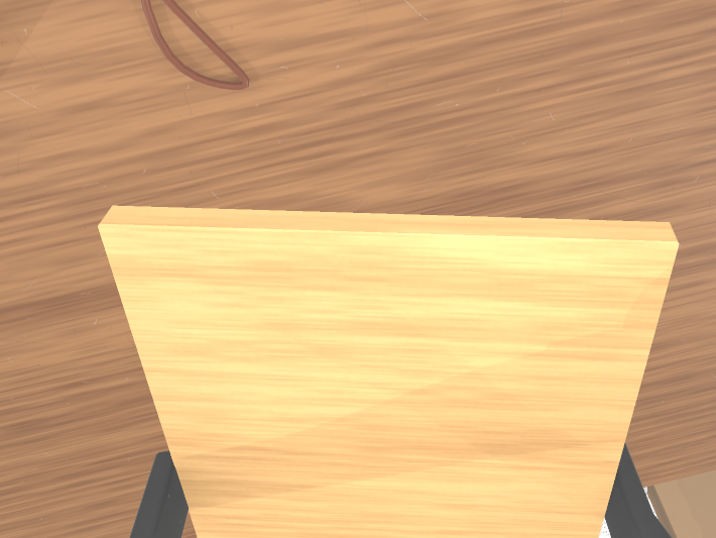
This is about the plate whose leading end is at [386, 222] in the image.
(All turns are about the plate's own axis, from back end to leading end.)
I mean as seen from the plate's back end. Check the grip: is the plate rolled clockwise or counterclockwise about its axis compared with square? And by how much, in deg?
Counterclockwise, 6°

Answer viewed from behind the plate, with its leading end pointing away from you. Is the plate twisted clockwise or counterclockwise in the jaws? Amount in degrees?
Counterclockwise, 6°

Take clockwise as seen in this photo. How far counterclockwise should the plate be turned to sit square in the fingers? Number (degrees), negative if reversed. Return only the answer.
6

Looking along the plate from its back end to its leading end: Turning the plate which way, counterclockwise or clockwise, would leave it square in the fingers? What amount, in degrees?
Clockwise, 6°
